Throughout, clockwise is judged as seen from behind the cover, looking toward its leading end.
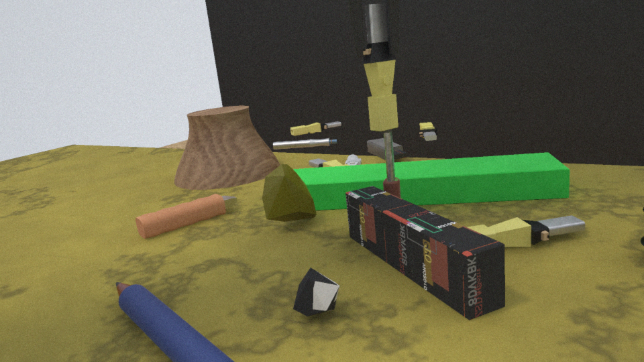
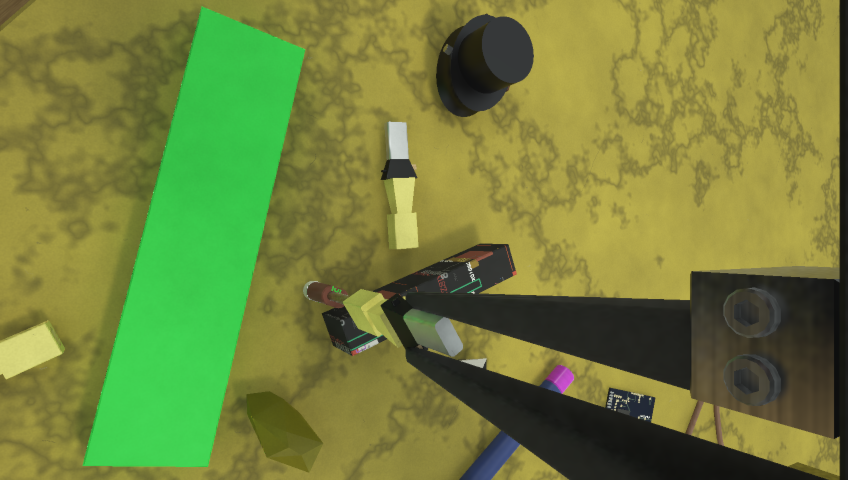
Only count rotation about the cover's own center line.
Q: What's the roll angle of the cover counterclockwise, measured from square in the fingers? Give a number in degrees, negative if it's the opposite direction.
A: 31
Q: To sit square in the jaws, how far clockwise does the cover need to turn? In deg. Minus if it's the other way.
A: 31
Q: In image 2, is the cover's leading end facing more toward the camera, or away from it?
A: Away
